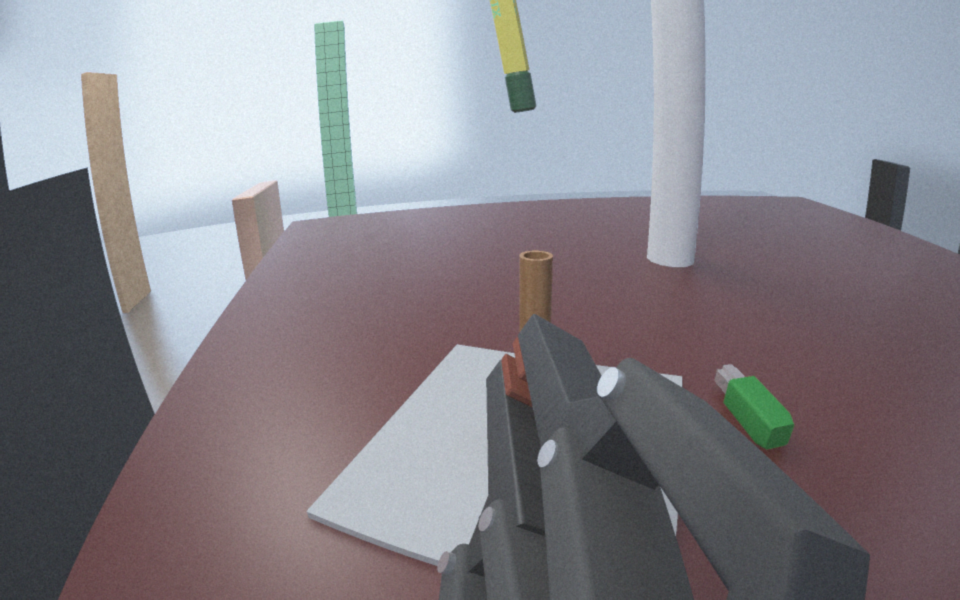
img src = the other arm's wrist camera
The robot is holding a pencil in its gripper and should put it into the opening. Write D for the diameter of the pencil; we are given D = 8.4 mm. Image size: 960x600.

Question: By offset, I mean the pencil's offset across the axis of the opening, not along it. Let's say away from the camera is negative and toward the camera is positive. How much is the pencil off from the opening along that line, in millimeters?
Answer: +2.8 mm
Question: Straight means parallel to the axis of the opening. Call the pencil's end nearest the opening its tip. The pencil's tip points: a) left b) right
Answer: b
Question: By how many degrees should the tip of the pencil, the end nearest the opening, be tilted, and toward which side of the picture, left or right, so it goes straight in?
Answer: 9° to the left
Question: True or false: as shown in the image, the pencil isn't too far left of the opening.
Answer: False
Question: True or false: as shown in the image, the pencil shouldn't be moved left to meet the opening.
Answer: True
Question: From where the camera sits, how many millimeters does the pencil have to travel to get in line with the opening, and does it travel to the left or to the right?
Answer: 3.6 mm, to the right
